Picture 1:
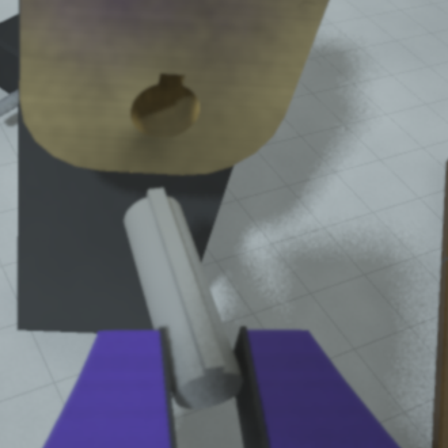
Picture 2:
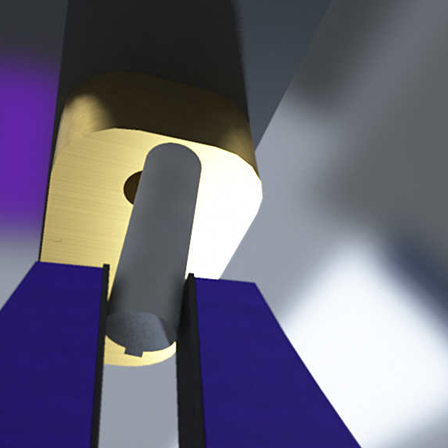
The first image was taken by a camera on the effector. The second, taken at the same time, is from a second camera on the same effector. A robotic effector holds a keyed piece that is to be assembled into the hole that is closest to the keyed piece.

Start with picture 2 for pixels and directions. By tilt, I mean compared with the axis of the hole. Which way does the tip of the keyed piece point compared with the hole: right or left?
Right
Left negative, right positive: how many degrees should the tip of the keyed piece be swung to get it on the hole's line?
-9°
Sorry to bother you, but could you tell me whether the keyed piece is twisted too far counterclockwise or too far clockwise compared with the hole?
Counterclockwise
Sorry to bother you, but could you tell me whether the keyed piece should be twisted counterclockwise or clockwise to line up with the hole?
Clockwise
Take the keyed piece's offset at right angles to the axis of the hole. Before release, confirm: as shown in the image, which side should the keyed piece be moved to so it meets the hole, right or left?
Left
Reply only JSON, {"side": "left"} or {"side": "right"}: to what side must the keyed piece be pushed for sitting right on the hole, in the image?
{"side": "left"}
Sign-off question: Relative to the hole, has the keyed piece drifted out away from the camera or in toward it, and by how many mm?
In toward the camera, 12.1 mm
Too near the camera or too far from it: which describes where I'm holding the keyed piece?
Too near the camera.
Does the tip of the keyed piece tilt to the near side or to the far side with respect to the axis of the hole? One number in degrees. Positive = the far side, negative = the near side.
1
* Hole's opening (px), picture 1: x=164, y=111
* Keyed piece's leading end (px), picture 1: x=152, y=216
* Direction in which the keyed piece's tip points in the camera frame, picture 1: [-0.16, -0.74, 0.65]
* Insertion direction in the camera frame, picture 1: [0.00, -0.76, 0.65]
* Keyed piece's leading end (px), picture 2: x=173, y=166
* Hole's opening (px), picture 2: x=150, y=190
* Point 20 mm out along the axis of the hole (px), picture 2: x=150, y=285
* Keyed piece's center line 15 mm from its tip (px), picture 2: x=157, y=243
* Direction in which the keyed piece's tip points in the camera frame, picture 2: [0.12, -0.78, 0.62]
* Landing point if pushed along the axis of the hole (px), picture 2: x=172, y=131
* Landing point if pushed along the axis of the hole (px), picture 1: x=149, y=178
